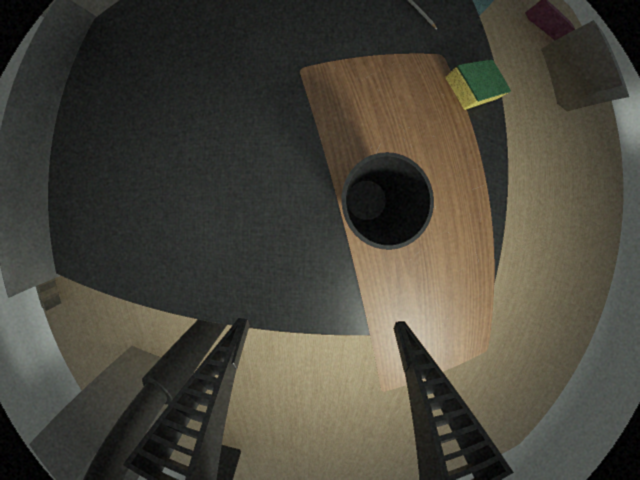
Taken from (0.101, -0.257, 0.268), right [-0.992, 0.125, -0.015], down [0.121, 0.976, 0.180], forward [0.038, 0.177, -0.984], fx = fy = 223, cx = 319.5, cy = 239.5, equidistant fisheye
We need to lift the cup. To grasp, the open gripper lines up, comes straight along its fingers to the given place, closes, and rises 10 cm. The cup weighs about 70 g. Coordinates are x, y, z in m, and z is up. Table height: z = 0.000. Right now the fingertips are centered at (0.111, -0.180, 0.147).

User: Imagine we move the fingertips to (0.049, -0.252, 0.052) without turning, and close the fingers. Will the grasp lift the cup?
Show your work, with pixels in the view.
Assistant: Open fingertips: (327, 197) and (419, 201)
Their height above the table: 0.052 m
Way in: clear.
The fingers overlap it by 0.054 m from their tips.
Width at the pads: 0.070 m
Once gripped, the pads press on it about 10° from head-on.
Weight: about 70 g
Center of mass: (375, 200)
The pads can hold that.
Answer: Yes
